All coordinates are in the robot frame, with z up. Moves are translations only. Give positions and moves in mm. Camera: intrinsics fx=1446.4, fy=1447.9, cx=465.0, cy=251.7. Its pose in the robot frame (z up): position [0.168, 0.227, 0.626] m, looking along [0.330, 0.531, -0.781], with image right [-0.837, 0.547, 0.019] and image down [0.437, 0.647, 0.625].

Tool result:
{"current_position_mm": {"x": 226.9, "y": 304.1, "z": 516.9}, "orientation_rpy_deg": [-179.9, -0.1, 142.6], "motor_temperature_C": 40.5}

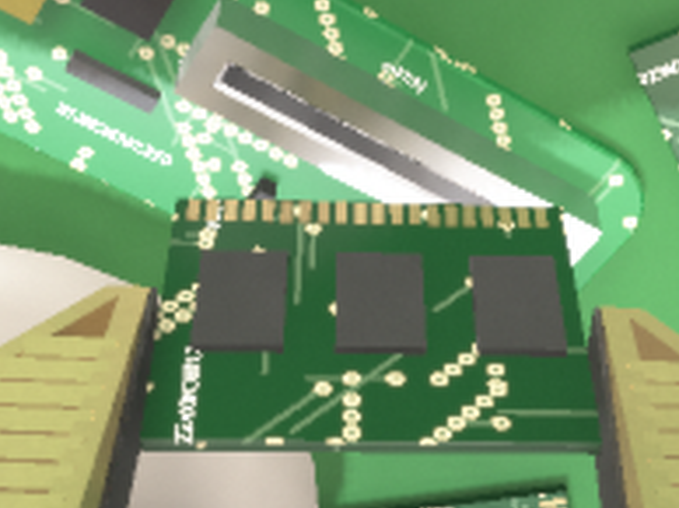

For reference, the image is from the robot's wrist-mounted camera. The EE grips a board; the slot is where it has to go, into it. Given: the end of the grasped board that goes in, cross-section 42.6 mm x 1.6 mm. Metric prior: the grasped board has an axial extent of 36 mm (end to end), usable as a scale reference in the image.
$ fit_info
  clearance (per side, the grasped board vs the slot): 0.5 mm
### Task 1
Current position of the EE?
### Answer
{"x": 226.9, "y": 304.1, "z": 516.9}
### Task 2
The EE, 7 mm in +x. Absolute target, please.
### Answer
{"x": 233.9, "y": 304.1, "z": 516.9}
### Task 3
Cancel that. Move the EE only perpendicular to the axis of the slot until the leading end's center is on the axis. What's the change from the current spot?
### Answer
{"x": -3.0, "y": 0.1, "z": 0.0}
